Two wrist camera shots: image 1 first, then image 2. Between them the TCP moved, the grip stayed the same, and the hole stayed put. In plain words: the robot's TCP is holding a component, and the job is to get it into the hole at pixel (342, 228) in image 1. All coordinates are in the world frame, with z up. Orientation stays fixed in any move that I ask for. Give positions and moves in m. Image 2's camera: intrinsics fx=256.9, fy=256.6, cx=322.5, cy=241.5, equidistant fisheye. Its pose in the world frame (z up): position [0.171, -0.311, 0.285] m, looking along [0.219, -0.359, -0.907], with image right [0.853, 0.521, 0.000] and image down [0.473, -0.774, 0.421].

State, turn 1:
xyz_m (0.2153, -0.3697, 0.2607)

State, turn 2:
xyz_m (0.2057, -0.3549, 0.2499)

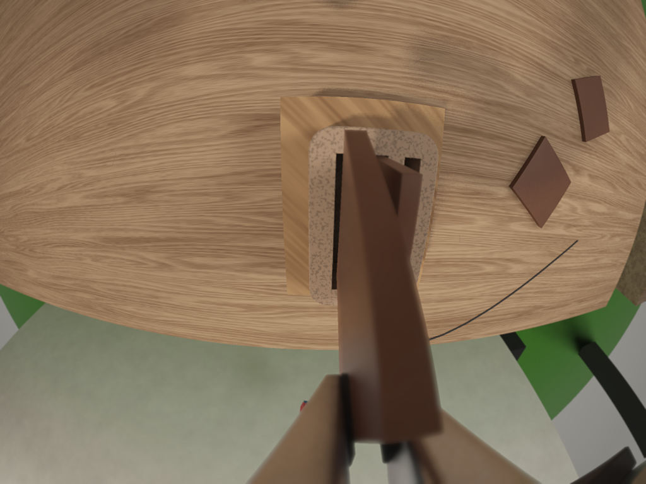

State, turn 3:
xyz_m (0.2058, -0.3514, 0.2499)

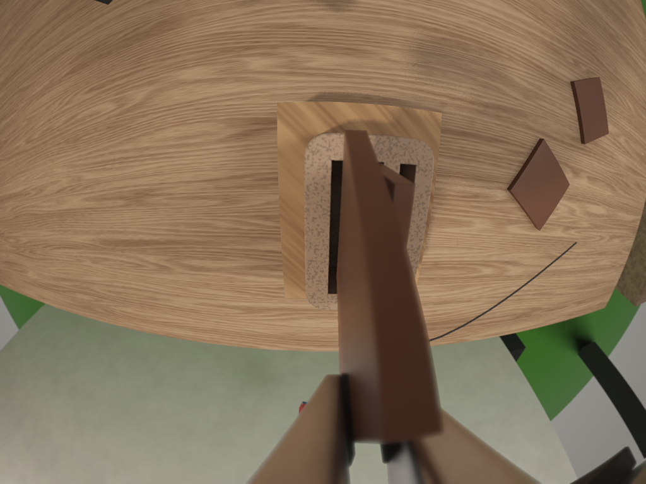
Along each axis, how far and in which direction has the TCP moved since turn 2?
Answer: (0.0001, 0.0035, 0.0000)

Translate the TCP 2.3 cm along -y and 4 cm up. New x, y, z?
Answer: (0.2058, -0.3744, 0.2899)
